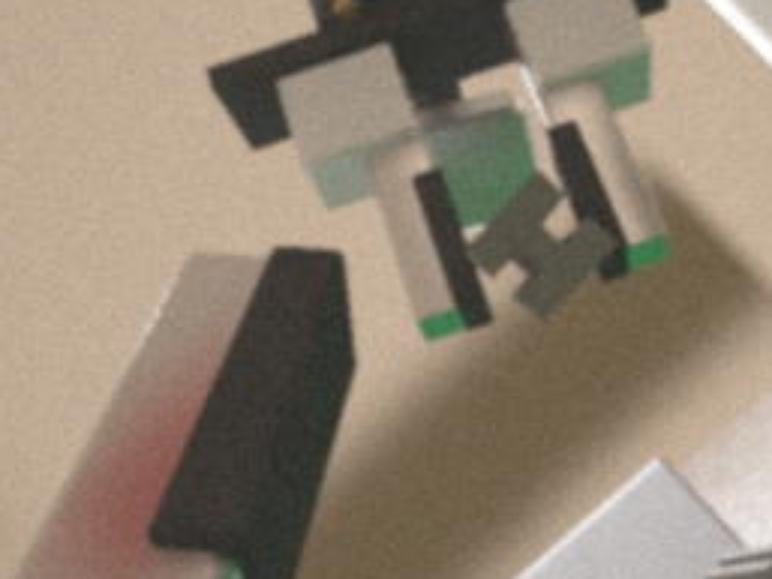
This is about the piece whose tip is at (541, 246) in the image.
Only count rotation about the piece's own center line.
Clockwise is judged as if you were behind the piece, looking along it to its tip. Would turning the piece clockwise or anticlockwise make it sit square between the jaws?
Anticlockwise
